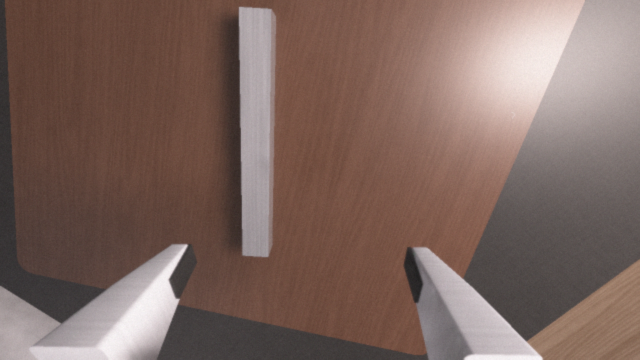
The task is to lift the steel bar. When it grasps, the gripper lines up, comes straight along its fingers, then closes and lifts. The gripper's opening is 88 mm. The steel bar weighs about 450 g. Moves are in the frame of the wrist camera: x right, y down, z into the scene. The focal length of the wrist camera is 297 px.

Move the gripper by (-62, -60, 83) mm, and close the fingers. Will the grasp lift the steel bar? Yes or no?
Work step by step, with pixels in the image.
Open fingertips: (155, 138) and (281, 139)
Their height above the table: 10 mm
Way in: clear.
The fingers overlap it by 9 mm from their tips.
Width at the pads: 19 mm
Once gripped, the pads press on it head-on.
Weight: about 450 g
Center of mass: (258, 144)
The pads can hold that.
Answer: Yes
